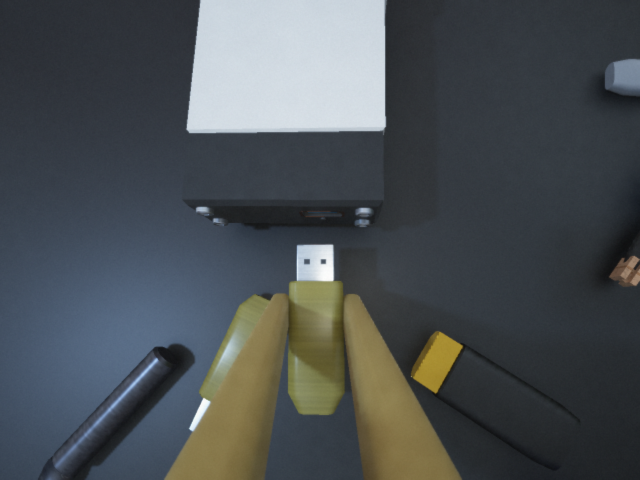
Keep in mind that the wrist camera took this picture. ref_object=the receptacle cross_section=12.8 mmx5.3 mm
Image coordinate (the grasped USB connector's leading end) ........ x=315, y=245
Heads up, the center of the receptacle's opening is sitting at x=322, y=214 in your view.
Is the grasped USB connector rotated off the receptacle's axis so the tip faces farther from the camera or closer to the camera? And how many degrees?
closer, 2 degrees

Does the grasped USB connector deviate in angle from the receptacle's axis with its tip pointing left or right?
left

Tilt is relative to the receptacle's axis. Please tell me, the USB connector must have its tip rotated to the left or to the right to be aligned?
To the right.

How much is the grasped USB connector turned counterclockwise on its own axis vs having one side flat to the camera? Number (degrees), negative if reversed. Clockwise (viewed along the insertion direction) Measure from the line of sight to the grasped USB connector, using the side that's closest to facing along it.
5

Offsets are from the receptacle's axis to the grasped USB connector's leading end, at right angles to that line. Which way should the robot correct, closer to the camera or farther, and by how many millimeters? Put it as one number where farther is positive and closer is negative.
-4 mm

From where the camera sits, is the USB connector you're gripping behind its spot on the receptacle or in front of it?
Behind

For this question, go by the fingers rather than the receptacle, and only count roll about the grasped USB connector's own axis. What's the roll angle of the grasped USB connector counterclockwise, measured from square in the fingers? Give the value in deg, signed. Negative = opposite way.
5

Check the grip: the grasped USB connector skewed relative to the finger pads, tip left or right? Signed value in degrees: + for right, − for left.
-1
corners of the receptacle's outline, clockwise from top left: x=301, y=211, x=341, y=212, x=341, y=216, x=303, y=216
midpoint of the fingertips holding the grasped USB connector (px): x=316, y=307
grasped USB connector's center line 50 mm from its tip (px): x=316, y=404
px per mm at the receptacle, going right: 3.1
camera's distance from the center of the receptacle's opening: 11.9 cm
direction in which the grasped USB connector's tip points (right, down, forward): [-0.01, -0.99, 0.16]
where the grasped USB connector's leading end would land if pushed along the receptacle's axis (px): x=316, y=217
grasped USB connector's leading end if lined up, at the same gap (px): x=321, y=243
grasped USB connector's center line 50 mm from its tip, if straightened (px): x=310, y=405
